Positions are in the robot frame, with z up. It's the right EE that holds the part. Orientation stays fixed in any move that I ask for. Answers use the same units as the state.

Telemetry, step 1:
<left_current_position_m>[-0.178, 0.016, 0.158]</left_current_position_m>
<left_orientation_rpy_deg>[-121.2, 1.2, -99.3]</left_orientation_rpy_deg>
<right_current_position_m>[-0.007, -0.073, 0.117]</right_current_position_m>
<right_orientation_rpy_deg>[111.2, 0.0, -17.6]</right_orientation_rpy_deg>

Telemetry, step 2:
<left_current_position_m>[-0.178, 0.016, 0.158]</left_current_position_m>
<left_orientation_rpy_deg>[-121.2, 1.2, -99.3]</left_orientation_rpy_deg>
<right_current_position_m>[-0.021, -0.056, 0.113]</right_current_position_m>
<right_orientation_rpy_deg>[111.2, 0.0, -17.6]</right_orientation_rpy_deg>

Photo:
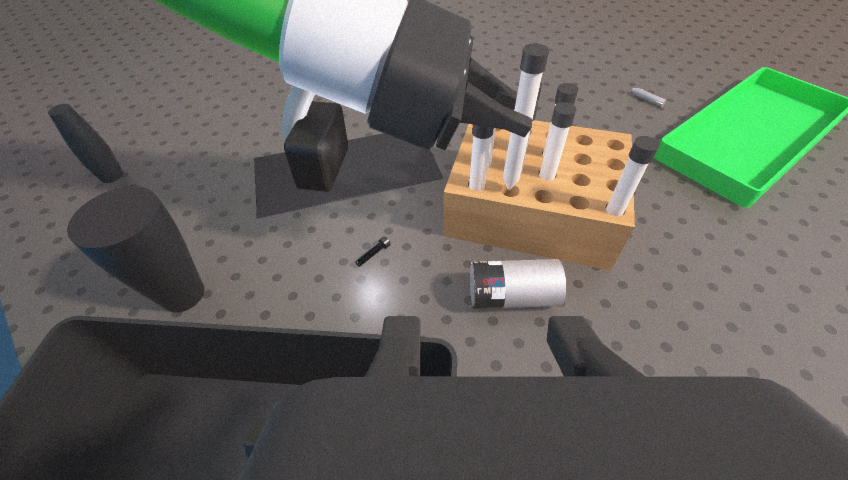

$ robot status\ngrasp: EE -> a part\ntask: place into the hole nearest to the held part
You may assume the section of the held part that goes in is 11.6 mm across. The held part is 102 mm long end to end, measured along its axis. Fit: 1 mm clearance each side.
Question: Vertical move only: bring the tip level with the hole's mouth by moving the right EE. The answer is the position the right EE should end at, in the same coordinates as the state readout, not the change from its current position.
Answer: [-0.021, -0.056, 0.111]
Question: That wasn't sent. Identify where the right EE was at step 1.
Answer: [-0.007, -0.073, 0.117]
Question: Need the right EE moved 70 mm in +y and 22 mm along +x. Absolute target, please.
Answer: [0.001, 0.014, 0.113]
